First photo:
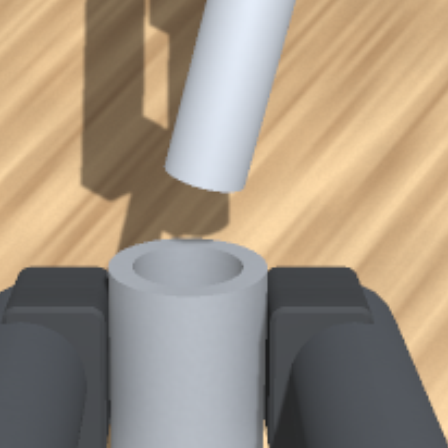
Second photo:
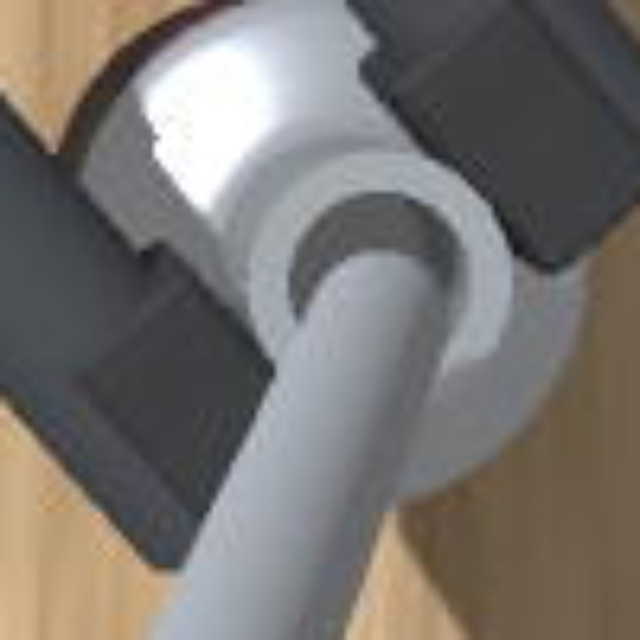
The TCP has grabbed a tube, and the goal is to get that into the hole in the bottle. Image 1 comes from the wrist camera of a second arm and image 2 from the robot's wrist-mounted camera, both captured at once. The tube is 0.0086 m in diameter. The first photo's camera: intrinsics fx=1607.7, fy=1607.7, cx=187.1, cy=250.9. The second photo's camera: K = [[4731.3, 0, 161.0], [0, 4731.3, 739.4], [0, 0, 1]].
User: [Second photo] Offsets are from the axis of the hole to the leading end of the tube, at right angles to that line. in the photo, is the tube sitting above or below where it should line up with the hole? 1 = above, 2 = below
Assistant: 2
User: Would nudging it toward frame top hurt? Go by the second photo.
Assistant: No
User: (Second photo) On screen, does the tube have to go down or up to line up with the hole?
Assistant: Up
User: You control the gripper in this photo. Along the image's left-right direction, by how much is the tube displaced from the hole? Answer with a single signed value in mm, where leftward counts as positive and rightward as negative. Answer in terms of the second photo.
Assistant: +1 mm
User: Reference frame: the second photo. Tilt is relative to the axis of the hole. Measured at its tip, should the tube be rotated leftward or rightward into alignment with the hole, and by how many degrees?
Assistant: Leftward, 10°
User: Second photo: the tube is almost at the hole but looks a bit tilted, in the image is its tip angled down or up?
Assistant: its tip is angled up.
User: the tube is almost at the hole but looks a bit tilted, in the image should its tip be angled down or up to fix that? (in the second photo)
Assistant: its tip should be angled down.
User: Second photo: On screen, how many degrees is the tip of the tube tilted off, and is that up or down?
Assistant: 9°, up
